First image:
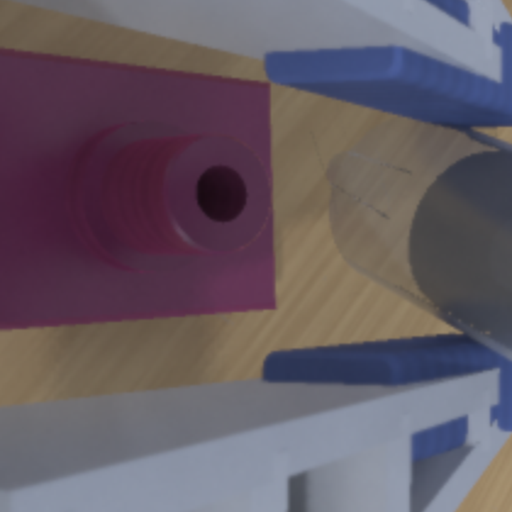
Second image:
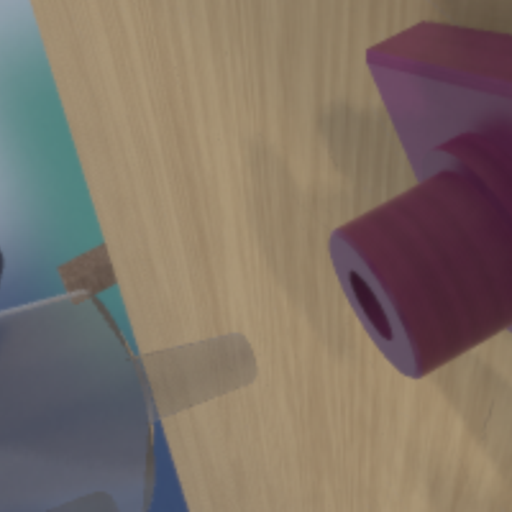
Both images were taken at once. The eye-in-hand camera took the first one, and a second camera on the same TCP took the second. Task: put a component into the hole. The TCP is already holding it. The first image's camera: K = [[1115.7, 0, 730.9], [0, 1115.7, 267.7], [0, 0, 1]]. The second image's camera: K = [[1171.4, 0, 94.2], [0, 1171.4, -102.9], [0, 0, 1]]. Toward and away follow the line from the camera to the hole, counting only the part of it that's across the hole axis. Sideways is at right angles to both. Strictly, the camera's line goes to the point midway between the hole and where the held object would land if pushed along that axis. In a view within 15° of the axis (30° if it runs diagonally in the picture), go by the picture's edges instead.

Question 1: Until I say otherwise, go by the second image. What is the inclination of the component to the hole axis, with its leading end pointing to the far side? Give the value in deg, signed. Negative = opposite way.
18
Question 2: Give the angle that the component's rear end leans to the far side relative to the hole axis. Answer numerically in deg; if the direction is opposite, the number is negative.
-18
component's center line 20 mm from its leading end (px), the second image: [36, 422]
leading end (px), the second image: [244, 357]
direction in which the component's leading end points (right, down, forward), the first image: [-0.73, -0.29, 0.62]
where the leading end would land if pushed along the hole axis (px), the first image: [282, 174]
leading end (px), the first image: [345, 170]
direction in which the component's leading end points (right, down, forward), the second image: [0.91, -0.12, 0.39]
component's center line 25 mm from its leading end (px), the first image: [475, 230]
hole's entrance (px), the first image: [221, 193]
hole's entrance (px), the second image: [370, 305]
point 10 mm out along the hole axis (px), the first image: [282, 190]
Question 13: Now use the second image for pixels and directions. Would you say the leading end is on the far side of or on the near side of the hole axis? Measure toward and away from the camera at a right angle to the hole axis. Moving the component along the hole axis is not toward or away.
far side
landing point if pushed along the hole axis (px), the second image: [343, 302]
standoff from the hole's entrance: 10.4 mm
